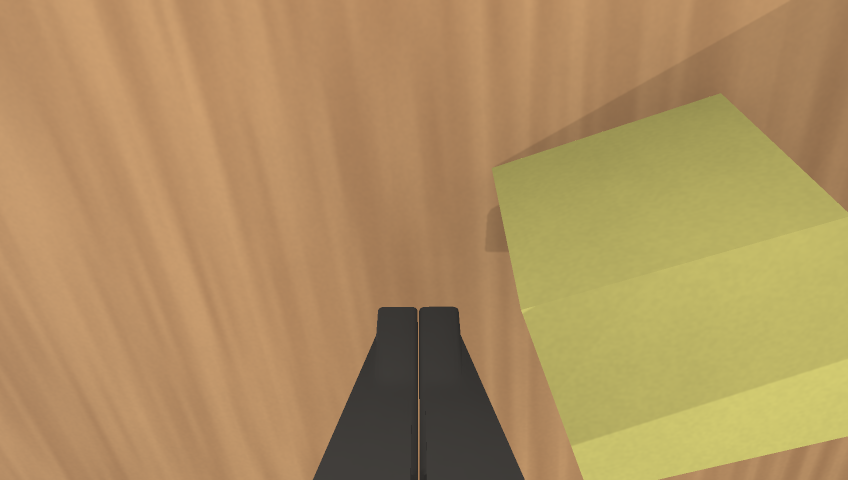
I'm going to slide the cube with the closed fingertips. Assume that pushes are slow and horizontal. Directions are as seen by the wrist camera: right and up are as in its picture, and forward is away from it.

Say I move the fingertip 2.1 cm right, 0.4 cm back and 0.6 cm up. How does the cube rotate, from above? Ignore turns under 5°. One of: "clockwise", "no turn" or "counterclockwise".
no turn
